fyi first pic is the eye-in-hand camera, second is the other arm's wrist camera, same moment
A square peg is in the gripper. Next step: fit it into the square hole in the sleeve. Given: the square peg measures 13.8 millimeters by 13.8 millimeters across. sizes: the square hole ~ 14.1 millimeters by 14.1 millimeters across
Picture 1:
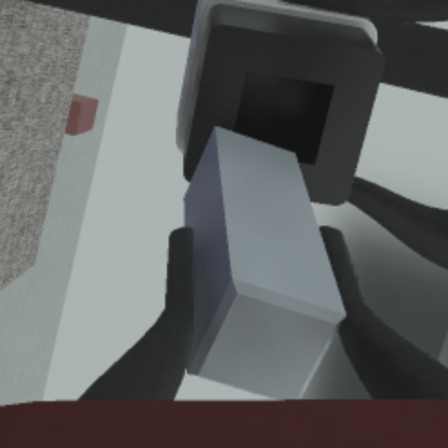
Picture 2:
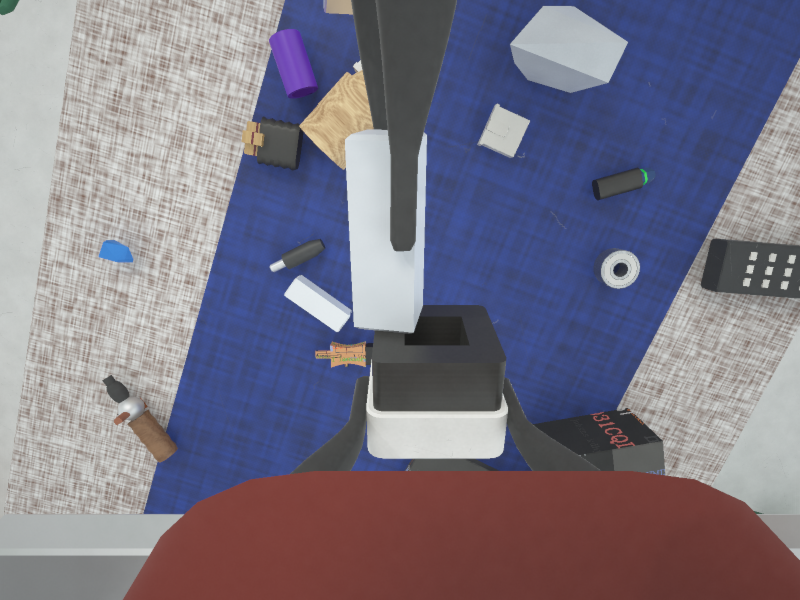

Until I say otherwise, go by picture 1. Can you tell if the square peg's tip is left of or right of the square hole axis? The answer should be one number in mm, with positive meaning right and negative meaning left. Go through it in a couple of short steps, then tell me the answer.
Tip at (238, 173), square hole at (281, 119)
Gap along the axis ≈ 0.3 mm
Pushed straight in, it lands at (238, 172)
Its miss has a component of 51.4 px left
Scale that way ≈ 6.23 px/mm
Offset = 51.4 / 6.23 = 8.3 mm
=> -8.3
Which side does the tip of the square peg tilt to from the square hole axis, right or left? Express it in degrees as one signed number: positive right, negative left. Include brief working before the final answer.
Tip at (238, 173)
30 mm back along its center line: (255, 283)
If it were straight, that would be at (249, 282)
The difference has a component of 5.7 px right
At about 7.88 px/mm, that's 5.7 / 7.88 = 0.7 mm
Its back end leans asin(0.7 / 30) = 1° that way, so its tip points left
=> -1
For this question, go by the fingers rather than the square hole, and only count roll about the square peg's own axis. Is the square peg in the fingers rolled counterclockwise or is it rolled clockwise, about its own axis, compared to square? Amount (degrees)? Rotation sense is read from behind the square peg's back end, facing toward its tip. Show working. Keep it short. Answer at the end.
Across its tip, its midline runs from (204, 161) to (271, 184)
Square in the fingers, that would run from (201, 173) to (274, 172)
So it's rolled about 21° clockwise
=> clockwise, 21°
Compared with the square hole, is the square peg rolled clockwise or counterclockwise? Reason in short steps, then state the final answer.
Across its tip, its midline runs from (204, 161) to (271, 184)
Matched to the square hole, that would run from (202, 167) to (274, 178)
So it's rolled about 11° clockwise
=> clockwise
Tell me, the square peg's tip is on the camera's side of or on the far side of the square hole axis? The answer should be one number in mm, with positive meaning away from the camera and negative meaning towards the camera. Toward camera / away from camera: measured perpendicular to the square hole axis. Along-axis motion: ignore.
8.1
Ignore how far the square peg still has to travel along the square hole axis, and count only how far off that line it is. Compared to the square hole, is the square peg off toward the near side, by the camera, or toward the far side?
Toward the far side, 8.1 mm.
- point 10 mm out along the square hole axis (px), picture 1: (288, 146)
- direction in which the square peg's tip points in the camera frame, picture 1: [-0.02, -0.34, 0.94]
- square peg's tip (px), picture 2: (390, 319)
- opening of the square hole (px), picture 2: (434, 330)
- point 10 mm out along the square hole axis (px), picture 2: (436, 290)
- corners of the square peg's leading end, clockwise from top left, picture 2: (372, 306), (418, 310), (409, 333), (359, 328)
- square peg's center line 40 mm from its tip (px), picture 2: (388, 145)
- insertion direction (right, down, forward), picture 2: [0.00, 0.92, 0.39]
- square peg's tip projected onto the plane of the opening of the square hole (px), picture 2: (390, 320)
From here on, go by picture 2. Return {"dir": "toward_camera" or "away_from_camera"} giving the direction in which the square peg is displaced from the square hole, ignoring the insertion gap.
{"dir": "away_from_camera"}
